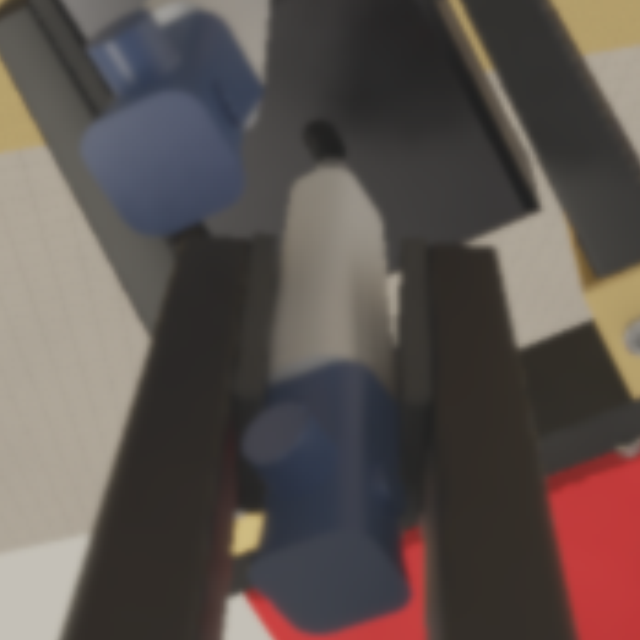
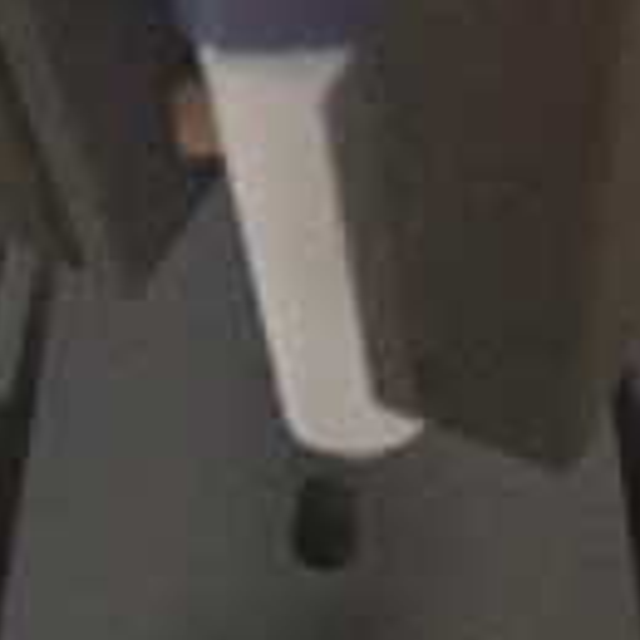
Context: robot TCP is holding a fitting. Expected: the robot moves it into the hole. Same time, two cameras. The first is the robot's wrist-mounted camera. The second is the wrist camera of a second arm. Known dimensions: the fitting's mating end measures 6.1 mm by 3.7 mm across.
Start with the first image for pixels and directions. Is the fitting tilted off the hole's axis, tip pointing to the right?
no

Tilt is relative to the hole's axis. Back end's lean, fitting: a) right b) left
a

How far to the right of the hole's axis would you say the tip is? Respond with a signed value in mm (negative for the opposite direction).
1.8

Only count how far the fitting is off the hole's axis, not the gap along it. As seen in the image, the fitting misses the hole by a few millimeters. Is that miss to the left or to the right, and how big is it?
To the right, 1.8 mm

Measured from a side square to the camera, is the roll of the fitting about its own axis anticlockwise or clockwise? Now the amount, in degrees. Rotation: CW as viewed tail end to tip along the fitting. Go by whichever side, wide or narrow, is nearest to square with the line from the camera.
29° anticlockwise

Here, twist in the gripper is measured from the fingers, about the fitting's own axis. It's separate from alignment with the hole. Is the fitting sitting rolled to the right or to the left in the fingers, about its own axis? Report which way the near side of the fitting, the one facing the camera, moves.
left

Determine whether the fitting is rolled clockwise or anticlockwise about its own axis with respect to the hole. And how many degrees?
1° anticlockwise

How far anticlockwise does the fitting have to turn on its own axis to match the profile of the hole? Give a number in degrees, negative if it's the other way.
-1

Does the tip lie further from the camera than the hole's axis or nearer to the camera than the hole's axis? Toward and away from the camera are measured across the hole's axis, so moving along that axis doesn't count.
nearer

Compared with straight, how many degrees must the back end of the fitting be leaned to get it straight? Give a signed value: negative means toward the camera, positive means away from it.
-9°

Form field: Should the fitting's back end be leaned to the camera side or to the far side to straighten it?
The back end should be leaned 9° to the camera side.
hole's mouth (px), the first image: (324, 144)
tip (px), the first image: (337, 178)
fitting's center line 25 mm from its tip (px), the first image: (335, 332)
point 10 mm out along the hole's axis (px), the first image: (321, 182)
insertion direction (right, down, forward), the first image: [0.01, -0.44, 0.90]
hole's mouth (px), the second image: (326, 522)
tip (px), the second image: (360, 412)
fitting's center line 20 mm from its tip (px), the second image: (338, 186)
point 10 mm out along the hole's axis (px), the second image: (324, 412)
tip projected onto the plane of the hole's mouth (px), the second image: (359, 525)
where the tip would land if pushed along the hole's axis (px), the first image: (339, 139)

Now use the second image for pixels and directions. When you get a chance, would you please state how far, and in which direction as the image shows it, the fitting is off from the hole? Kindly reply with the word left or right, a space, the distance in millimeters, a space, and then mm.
right 1.9 mm

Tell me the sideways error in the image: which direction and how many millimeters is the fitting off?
Right, 1.9 mm

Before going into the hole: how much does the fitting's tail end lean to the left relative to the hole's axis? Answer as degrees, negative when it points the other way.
3

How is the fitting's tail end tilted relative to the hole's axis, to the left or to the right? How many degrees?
3° left
